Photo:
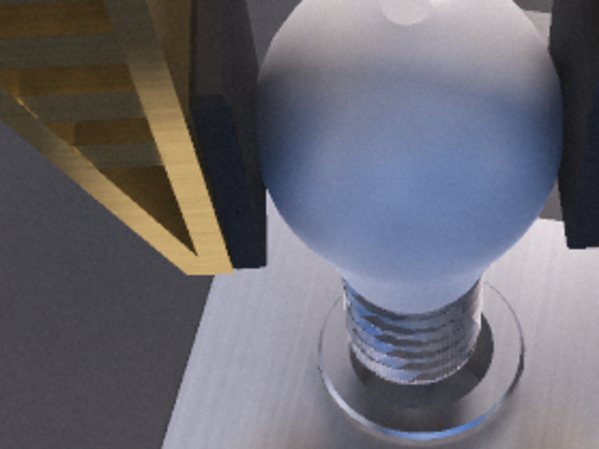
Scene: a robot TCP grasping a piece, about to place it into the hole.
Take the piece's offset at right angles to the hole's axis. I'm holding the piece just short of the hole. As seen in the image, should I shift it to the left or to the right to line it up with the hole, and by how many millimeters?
To the right, 0.6 mm
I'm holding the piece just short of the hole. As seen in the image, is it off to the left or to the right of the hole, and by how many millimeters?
To the left, 0.6 mm
